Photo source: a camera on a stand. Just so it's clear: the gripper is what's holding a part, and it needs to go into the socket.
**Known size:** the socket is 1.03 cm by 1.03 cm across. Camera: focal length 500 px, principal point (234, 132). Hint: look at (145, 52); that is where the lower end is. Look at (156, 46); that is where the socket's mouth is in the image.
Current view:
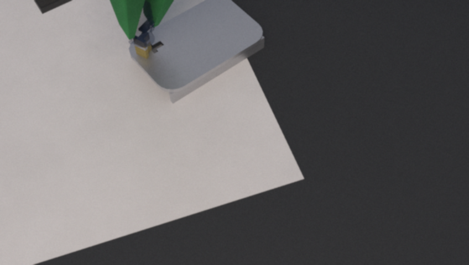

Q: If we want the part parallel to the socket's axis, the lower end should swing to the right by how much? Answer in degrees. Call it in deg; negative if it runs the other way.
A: 1
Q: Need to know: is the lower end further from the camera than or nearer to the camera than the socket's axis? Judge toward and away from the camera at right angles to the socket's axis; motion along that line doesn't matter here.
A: Nearer
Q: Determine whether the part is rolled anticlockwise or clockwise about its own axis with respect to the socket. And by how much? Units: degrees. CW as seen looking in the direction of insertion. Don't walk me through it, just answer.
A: Anticlockwise, 20°
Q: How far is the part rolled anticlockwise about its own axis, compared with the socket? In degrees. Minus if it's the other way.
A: 20
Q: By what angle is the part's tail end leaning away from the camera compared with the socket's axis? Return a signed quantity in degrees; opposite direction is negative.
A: 0
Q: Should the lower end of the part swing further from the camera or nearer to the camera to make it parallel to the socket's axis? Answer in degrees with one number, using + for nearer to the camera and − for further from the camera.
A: 0
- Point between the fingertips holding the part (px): (138, 25)
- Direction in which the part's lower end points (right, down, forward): [-0.02, 0.55, 0.83]
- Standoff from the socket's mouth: 0.3 mm
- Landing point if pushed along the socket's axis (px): (145, 53)
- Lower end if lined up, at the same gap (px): (156, 45)
